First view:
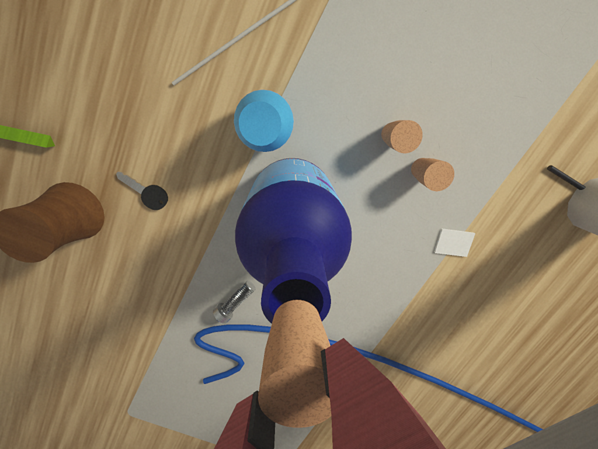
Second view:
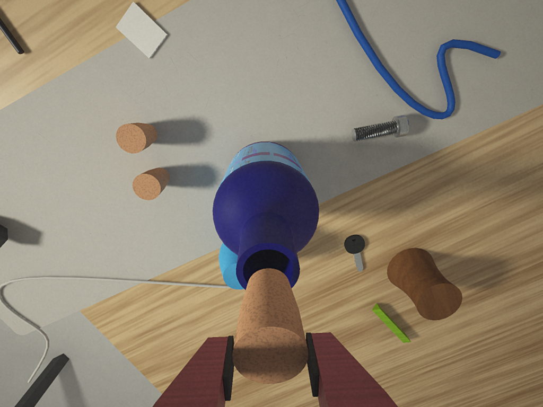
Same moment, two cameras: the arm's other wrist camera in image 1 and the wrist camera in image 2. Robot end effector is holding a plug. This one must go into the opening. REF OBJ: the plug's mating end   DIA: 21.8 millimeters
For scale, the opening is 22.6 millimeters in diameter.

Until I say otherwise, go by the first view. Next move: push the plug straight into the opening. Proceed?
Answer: Yes. It's lined up and straight, so guide it straight in.
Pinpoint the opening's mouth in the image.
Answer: (296, 303)
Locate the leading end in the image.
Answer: (296, 319)
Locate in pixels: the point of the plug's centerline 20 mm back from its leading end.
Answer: (298, 358)
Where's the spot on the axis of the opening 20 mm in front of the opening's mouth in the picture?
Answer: (297, 335)
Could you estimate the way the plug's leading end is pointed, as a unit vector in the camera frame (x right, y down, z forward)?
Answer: [-0.03, -0.35, 0.94]
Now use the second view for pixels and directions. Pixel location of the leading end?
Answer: (268, 286)
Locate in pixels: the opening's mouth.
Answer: (268, 271)
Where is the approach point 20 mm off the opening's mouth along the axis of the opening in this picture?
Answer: (269, 300)
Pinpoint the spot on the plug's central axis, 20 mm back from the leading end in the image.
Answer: (269, 321)
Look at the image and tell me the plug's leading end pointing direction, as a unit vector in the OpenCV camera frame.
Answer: [-0.03, -0.35, 0.94]
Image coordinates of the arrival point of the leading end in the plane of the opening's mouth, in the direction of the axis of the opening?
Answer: (268, 271)
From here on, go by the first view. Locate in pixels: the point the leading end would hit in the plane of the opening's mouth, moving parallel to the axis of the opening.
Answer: (295, 303)
